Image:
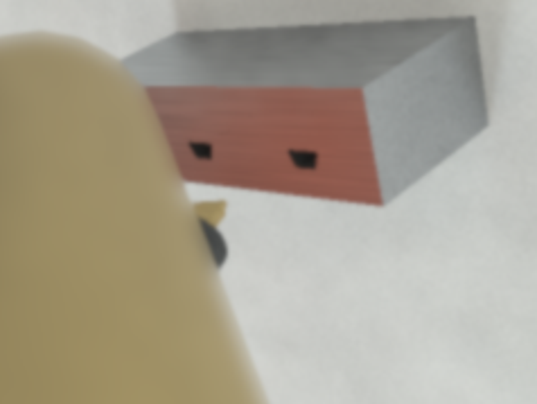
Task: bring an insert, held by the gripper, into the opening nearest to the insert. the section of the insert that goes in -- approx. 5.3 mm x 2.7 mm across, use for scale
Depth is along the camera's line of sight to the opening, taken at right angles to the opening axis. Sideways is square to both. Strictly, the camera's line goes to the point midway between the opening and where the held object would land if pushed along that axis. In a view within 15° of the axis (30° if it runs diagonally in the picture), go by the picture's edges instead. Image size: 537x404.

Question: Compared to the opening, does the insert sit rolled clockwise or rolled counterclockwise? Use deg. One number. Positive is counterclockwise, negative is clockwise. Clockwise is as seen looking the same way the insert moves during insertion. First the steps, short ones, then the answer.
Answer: Across its tip, its midline runs from [209, 200] to [214, 217]
Matched to the opening, that would run from [209, 200] to [213, 217]
So it's rolled about 0°
Answer: 0
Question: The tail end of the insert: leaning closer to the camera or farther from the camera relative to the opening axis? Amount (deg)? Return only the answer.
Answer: 17° closer
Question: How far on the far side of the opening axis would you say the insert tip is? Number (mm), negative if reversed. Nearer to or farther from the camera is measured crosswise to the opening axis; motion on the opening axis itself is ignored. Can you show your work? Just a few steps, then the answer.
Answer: Tip at [211, 209], opening at [303, 159]
Gap along the axis ≈ 26.2 mm
Pushed straight in, it lands at [324, 134]
Its miss has a component of 30.8 px closer to the camera
Scale that way ≈ 4.64 px/mm
Offset = 30.8 / 4.64 = 6.6 mm
Answer: -6.6
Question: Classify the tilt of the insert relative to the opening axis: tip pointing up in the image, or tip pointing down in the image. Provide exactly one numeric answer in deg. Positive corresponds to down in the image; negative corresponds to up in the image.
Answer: -11
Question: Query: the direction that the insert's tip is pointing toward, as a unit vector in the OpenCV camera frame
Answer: [0.46, -0.48, 0.75]
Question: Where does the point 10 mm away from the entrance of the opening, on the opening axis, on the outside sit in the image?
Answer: [264, 186]
